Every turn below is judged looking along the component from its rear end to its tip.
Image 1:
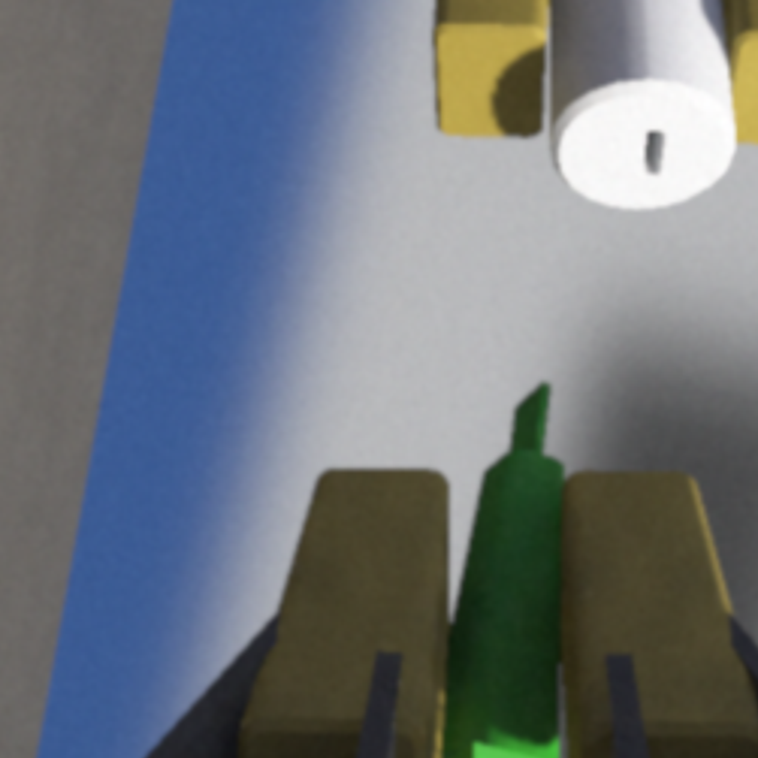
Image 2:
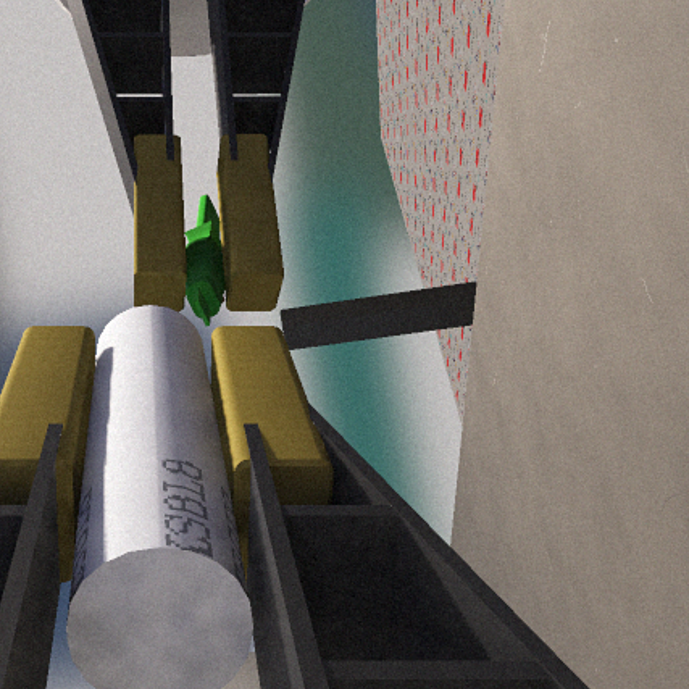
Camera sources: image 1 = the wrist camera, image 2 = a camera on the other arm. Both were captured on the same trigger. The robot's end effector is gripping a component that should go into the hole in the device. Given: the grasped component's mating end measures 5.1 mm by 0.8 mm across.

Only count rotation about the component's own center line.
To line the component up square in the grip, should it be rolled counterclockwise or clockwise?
counterclockwise
